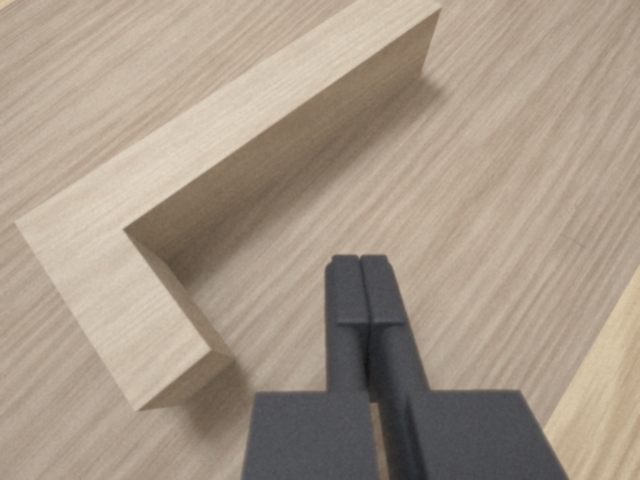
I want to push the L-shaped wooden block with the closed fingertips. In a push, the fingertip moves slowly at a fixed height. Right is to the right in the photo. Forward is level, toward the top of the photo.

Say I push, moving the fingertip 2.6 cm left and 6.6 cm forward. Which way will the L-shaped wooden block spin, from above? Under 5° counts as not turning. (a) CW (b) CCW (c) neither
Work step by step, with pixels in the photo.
The push goes from (357, 292) to (270, 95).
In the photo, it goes mostly up.
The center of mass is at (239, 168). Projected to the push's height, it's at (237, 163).
The push's line passes right of the center of mass.
Pushing up, right of the center of mass, turns it counterclockwise.
Answer: b

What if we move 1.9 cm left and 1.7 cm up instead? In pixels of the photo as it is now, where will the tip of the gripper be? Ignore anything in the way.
(281, 276)
